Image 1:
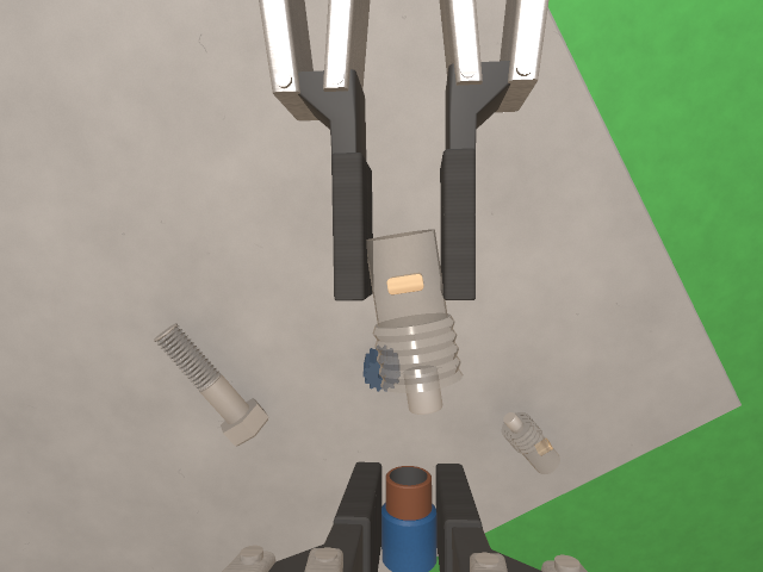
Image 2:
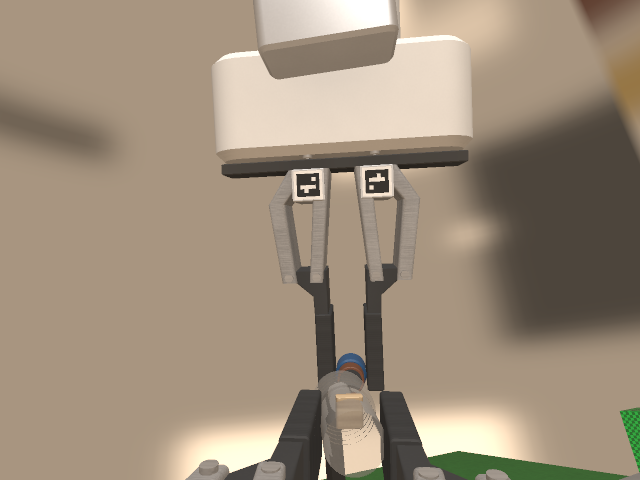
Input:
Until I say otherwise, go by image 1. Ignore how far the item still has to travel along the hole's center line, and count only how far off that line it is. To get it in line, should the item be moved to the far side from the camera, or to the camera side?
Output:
To the far side from the camera, 1 mm.

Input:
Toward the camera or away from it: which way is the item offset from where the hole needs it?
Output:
Toward

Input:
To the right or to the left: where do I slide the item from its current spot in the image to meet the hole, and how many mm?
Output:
To the left, 6 mm

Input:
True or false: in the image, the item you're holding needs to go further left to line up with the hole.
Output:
True

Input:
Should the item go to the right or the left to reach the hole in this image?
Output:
The left

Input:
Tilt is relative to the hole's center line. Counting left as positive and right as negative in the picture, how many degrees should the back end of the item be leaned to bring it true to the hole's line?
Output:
-8°

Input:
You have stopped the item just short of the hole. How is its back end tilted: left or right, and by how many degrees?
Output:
Left, 8°
